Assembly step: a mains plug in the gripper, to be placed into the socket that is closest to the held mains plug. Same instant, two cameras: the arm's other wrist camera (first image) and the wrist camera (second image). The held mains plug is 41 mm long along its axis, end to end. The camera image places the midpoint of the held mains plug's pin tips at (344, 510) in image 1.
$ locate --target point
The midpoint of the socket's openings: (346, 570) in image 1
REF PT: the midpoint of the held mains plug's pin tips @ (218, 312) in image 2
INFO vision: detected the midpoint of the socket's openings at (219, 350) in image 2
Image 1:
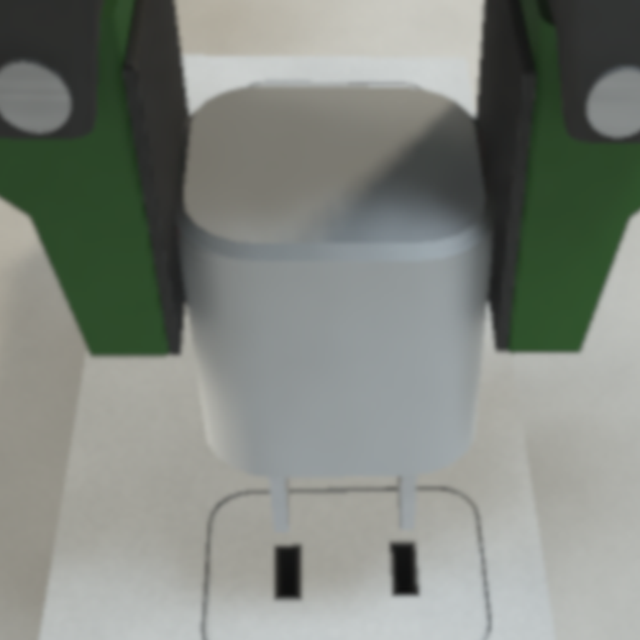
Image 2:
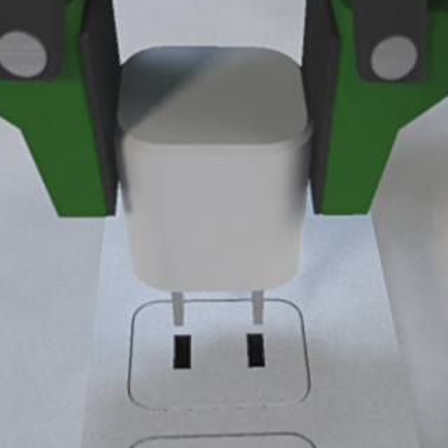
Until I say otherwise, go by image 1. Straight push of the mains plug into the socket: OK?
Yes. It's lined up and straight, so push it straight in.
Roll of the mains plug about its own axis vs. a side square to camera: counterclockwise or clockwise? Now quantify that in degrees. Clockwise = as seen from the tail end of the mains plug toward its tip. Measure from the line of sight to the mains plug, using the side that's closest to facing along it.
0 degrees
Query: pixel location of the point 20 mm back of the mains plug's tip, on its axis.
(340, 362)
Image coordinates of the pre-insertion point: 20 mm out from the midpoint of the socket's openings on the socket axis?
(341, 439)
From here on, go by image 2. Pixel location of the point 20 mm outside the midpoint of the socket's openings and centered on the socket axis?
(217, 268)
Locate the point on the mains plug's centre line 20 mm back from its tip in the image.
(216, 219)
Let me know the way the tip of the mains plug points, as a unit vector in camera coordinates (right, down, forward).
[-0.06, 0.62, 0.78]
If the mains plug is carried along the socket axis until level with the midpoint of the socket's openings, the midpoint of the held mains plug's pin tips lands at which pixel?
(219, 350)
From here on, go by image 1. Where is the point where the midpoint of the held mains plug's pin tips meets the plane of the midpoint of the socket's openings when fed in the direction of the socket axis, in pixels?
(346, 570)
